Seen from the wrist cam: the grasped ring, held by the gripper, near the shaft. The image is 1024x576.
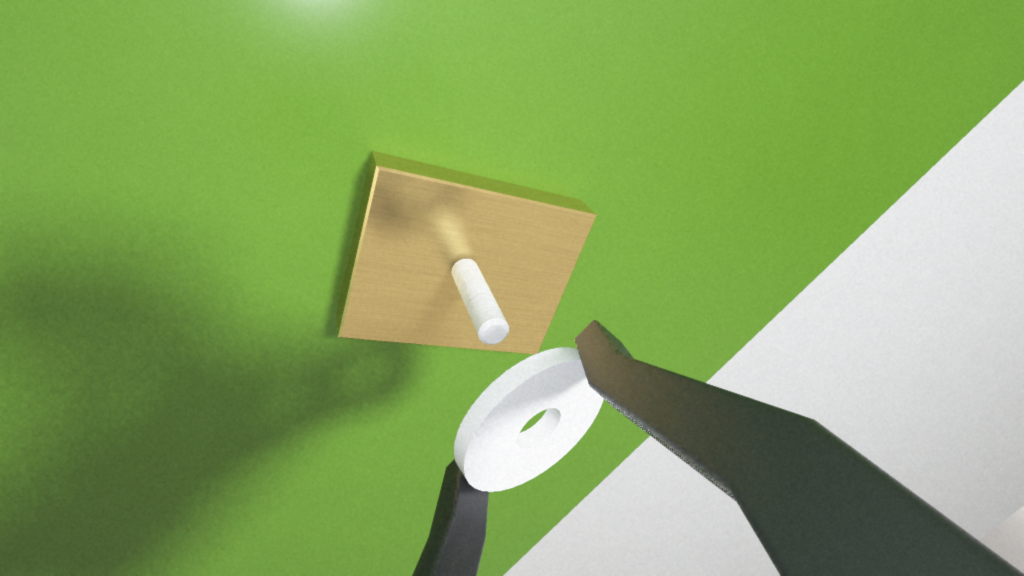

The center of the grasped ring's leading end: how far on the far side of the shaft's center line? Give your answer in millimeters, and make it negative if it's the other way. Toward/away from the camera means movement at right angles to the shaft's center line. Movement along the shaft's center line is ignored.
-4
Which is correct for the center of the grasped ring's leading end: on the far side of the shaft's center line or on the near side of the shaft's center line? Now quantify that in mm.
Near side, 4 mm
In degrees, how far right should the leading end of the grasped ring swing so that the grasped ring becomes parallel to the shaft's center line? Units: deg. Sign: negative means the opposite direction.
+13
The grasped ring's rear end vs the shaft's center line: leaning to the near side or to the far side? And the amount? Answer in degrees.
Far side, 11°
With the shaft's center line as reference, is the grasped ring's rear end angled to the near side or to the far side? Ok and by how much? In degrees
Far side, 11°
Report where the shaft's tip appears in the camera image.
[494, 334]
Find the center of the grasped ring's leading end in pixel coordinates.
[527, 414]
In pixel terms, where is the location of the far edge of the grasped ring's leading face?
[541, 451]
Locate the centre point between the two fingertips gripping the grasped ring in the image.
[530, 408]
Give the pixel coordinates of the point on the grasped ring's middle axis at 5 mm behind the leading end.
[538, 426]
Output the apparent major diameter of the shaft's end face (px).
23 px
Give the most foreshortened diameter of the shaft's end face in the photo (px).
18 px
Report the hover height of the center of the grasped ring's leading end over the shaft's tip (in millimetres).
42 mm
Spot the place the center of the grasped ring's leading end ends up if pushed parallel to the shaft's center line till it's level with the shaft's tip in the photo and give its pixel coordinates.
[488, 328]
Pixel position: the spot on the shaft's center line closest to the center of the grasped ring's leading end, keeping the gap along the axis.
[535, 419]
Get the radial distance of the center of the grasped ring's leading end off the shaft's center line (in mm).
4 mm
